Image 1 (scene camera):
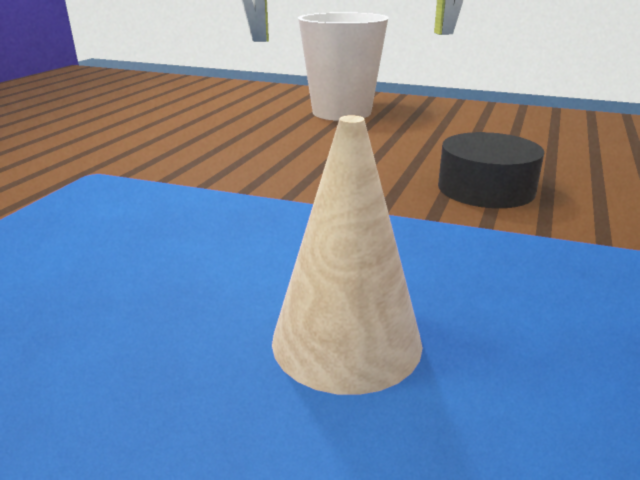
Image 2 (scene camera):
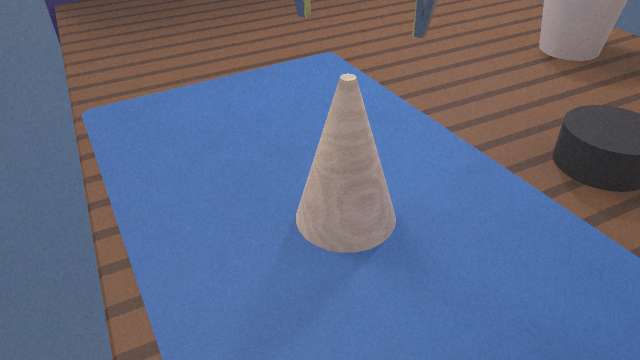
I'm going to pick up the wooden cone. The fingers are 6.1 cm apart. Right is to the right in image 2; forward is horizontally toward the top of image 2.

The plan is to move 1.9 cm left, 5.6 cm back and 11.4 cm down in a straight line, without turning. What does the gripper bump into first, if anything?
Nothing
